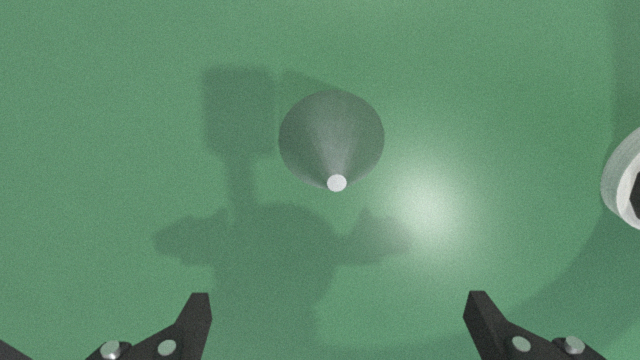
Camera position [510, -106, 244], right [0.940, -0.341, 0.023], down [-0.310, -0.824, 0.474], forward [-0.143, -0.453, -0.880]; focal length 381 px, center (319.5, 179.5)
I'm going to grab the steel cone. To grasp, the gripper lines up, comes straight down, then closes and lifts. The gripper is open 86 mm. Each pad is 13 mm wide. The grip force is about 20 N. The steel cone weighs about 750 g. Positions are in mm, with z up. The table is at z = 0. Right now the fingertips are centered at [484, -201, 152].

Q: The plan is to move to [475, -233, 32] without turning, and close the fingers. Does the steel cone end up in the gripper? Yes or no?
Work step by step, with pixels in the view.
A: Open fingertips: [263, 202] and [394, 202]
Their height above the table: 32 mm
Way in: clear.
Between the pads: nothing. They close 3 mm to the side of it.
Answer: No
